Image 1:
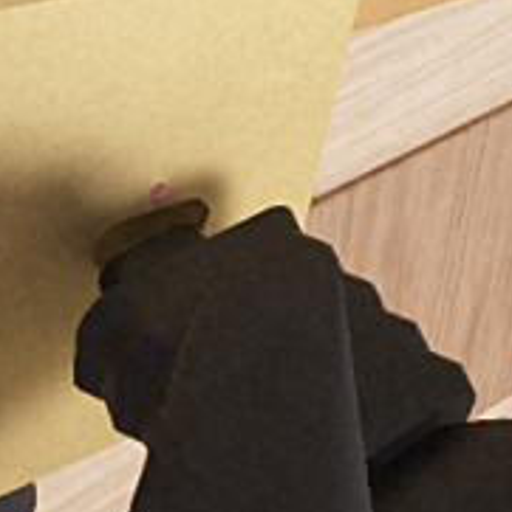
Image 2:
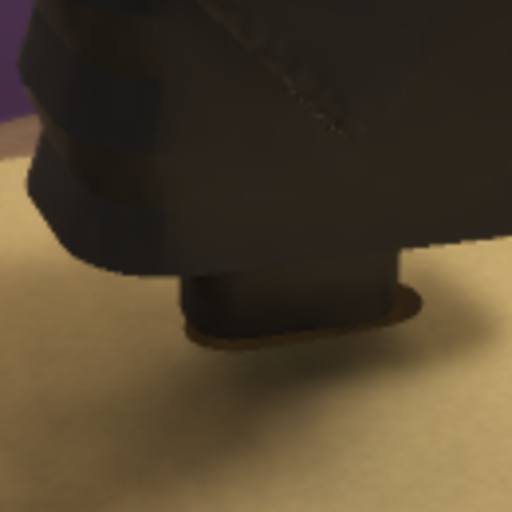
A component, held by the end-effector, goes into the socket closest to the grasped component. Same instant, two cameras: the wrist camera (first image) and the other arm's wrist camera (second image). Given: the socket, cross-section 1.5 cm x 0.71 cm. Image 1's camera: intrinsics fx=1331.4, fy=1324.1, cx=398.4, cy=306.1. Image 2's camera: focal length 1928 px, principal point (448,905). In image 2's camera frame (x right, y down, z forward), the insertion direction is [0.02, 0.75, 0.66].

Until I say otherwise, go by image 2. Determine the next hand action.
Tilt the component's back end 5° left and 2° away from the camera, pivoting on its tip. Turn it 4° clockwise, as seen from its back end. Move the component 1 mm right and 2 mm away from the camera. Then slide it straight in.
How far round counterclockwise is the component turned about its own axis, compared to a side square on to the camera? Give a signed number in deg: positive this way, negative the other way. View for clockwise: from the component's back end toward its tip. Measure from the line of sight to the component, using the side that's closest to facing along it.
22
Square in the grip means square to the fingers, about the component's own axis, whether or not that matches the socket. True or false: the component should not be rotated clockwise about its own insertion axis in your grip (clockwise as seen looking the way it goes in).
True
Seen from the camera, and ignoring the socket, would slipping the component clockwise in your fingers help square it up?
No
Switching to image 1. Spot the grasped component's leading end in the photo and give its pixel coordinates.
(146,256)
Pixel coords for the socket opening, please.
(152,234)
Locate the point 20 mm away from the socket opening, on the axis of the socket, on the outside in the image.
(261,350)
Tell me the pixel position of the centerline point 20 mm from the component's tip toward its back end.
(266,374)
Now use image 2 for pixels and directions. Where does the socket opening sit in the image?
(304,314)
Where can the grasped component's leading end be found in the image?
(290,310)
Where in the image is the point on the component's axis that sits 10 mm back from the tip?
(294,144)
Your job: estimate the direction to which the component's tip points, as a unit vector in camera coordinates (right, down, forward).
[-0.08, 0.73, 0.68]
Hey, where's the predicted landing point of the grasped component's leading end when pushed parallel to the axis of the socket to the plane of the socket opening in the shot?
(291,329)
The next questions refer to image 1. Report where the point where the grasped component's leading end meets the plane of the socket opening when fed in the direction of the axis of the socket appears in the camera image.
(140,249)
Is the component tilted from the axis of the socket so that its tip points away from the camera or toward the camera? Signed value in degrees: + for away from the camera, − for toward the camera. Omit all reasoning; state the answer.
-6
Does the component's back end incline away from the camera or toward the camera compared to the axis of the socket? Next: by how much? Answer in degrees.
away, 6°
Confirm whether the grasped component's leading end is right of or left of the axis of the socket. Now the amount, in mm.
left, 2 mm
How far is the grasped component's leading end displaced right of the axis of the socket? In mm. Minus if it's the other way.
-2
